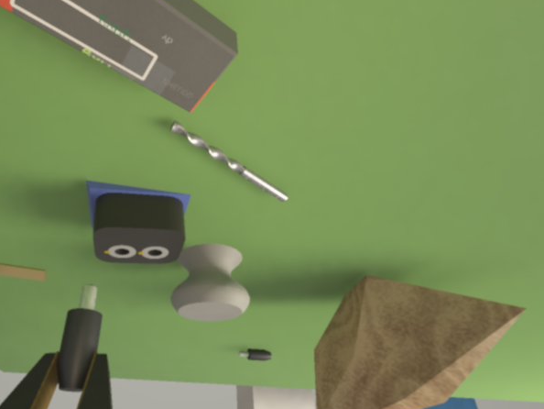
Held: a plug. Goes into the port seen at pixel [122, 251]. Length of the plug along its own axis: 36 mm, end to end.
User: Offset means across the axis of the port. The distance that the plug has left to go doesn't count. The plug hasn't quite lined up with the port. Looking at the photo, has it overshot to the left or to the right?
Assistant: It has overshot to the left.
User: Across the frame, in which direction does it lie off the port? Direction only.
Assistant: left
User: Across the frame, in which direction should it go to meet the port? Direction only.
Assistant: right
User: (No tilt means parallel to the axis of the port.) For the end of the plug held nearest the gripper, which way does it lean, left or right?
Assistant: left
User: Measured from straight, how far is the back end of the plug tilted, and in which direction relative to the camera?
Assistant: 3.2°, toward the camera
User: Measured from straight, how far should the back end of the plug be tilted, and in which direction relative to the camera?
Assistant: 3.2°, away from the camera
